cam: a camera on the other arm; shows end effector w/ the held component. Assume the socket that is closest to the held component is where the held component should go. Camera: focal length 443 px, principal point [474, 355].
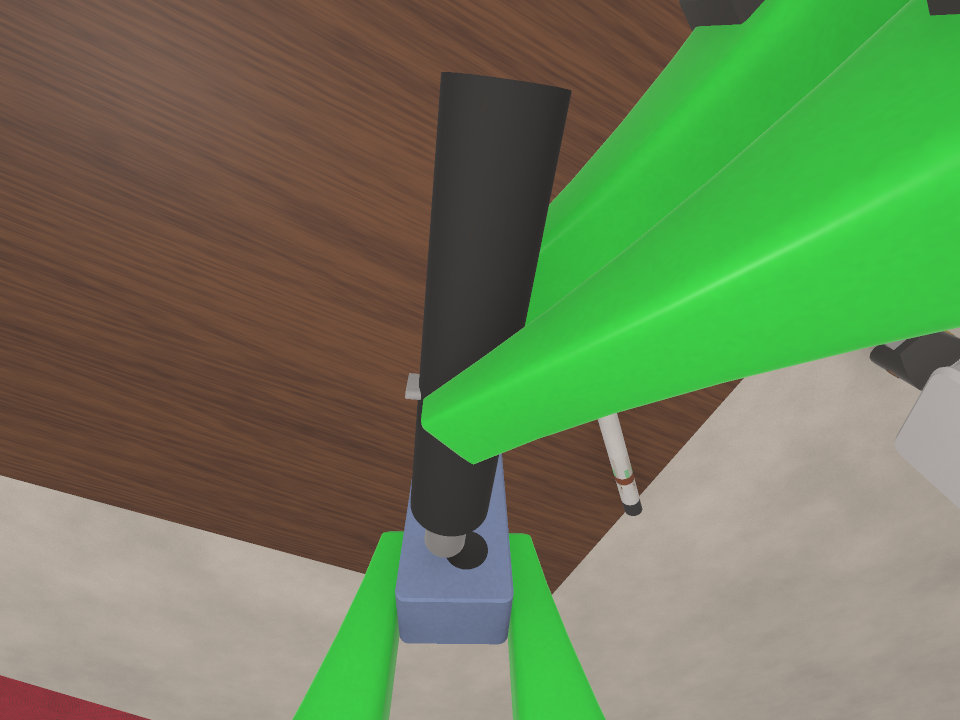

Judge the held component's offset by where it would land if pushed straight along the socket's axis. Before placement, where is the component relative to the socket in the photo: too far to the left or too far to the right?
It's too far to the left.
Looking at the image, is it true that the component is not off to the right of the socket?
Yes
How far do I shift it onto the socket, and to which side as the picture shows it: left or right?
4.6 mm to the right
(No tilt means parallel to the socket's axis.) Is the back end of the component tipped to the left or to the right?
right
